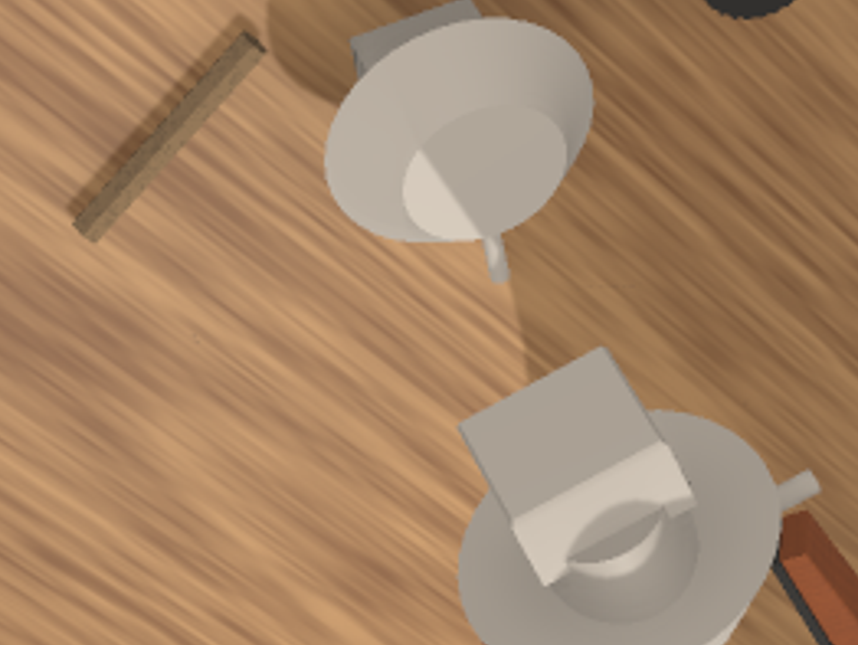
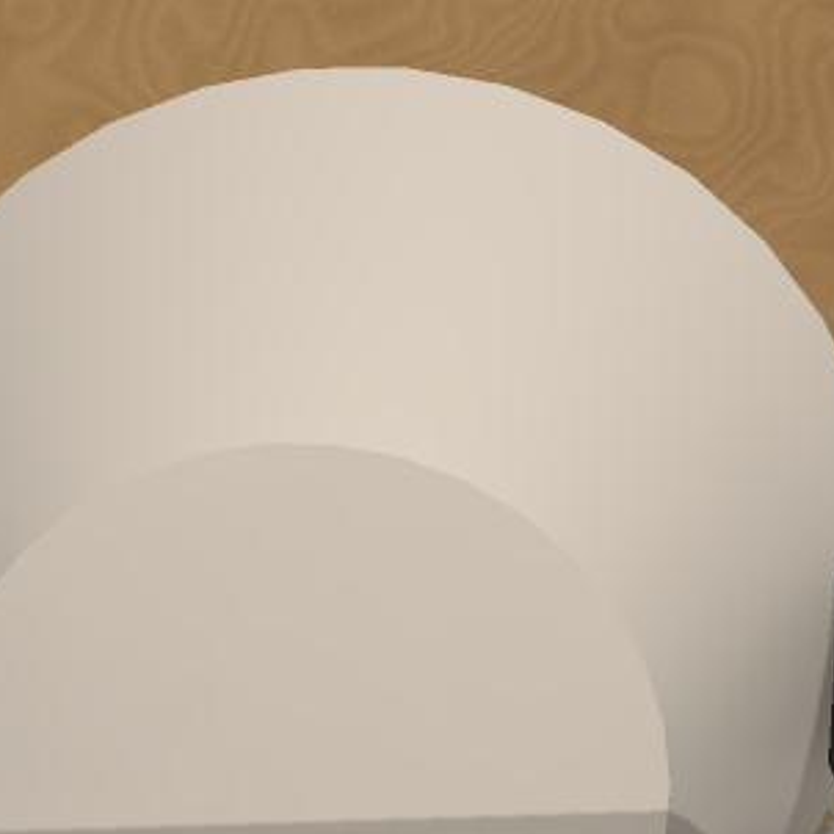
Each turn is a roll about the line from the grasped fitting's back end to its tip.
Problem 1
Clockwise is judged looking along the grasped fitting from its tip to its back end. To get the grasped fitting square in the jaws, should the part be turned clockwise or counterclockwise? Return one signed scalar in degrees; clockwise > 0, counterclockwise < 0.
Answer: 25
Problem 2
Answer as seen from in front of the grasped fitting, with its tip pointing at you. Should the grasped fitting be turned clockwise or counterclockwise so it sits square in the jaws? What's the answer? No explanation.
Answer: Clockwise
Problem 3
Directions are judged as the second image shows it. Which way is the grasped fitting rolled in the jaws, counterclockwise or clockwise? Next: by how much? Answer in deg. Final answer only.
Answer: 25 degrees clockwise
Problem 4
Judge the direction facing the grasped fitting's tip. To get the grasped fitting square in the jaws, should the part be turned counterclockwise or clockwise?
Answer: Clockwise
